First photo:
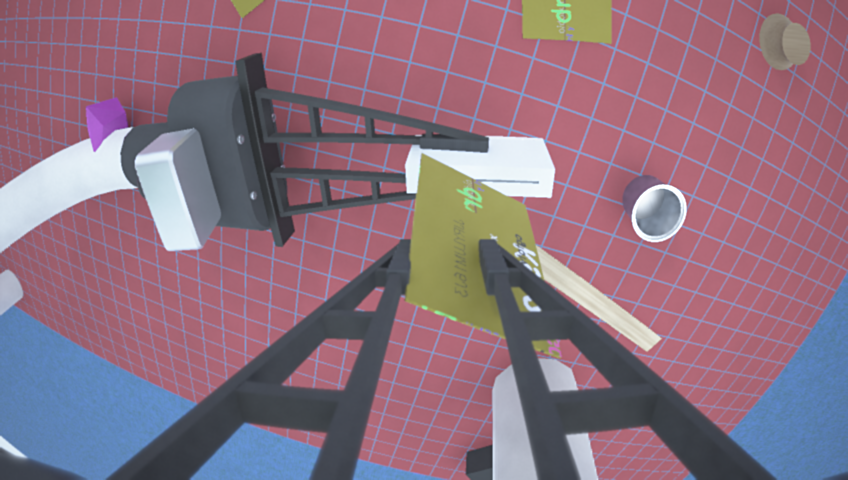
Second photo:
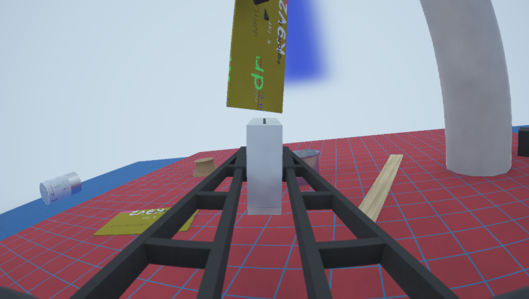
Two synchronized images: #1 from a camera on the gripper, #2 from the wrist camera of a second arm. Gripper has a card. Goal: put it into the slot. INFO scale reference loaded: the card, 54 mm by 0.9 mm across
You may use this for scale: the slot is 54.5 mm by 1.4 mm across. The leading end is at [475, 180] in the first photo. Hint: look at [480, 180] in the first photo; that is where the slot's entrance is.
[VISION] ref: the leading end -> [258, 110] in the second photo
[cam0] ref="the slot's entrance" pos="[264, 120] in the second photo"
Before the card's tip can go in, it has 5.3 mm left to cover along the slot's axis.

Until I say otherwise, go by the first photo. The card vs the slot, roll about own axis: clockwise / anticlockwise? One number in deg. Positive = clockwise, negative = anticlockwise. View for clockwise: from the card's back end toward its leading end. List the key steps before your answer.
Across its leading end, its midline runs from [424, 154] to [522, 204]
Matched to the slot, that would run from [417, 180] to [532, 180]
So it's rolled about 30° clockwise
Answer: +30
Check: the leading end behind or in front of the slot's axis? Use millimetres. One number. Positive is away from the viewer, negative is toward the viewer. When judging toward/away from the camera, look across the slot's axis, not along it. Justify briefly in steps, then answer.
The first photo: leading end at [475, 180], slot at [480, 180]
The second photo: leading end at [258, 110], slot at [264, 120]
Let g be the gap along the axis, d the offset away from the first photo's camera, and s the offset to the right in the first photo
s ≈ -2.1 mm
In the first photo it looks -0.3 mm out along the axis: 0.45 g + 0.9 d + 0.01 s = -0.3
In the second photo it looks 5.2 mm out along the axis: 1.0 g + 0.06 s = 5.2
Solving: g = 5.3 mm, d = -3.0 mm
Answer: -3.0
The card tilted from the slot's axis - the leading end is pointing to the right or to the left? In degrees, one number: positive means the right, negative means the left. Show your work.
Leading end at [475, 180]
50 mm back along its center line: [483, 252]
If it were straight, that would be at [475, 245]
The difference has a component of 7.7 px to the right
At about 2.9 px/mm, that's 7.7 / 2.9 = 2.7 mm
Its back end leans asin(2.7 / 50) = 3° that way, so its leading end points to the left
Answer: -3
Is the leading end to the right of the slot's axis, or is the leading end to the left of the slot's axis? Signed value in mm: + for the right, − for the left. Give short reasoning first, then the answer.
Leading end at [475, 180], slot at [480, 180]
Gap along the axis ≈ 5.3 mm
Pushed straight in, it lands at [475, 174]
Its miss has a component of 4.5 px to the left
Scale that way ≈ 2.19 px/mm
Offset = 4.5 / 2.19 = 2.1 mm
Answer: -2.1
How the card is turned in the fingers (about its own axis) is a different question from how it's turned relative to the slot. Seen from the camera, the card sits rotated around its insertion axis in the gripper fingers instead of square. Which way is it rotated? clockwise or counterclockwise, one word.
clockwise
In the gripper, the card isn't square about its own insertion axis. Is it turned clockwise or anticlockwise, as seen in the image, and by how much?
clockwise, 30°
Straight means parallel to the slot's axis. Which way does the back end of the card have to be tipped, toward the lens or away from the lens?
Toward the lens
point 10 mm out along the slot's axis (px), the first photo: [480, 190]
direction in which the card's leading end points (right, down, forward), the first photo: [0.04, -0.62, 0.79]
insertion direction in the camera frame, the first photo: [0.10, -0.57, 0.82]
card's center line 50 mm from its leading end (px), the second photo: [264, 20]
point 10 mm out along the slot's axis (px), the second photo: [264, 101]
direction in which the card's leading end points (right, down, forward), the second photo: [-0.06, 0.99, 0.11]
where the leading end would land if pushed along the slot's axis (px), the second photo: [258, 120]
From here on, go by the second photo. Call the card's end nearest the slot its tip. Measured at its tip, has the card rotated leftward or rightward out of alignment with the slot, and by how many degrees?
Leftward, 4°
